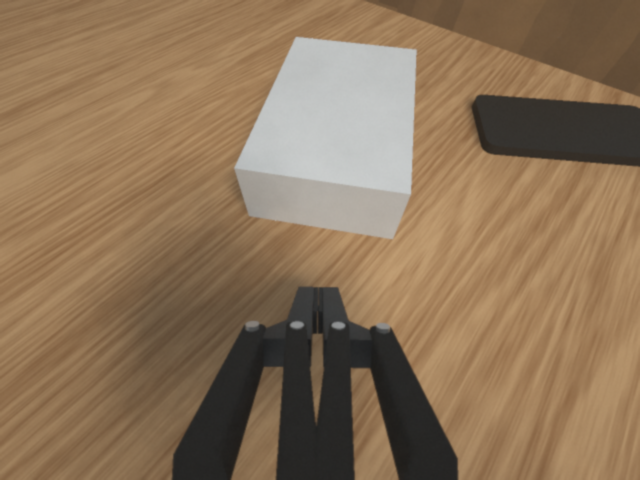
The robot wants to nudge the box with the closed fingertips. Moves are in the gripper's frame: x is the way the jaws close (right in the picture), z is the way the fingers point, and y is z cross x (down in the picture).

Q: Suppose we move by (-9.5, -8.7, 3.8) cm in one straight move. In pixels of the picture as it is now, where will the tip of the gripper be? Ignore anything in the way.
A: (148, 119)

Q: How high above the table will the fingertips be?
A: 7.2 cm

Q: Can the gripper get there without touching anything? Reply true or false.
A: true

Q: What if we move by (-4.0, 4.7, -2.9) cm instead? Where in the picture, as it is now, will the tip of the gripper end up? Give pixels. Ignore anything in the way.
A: (221, 424)

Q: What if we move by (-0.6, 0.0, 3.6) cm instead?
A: (308, 274)
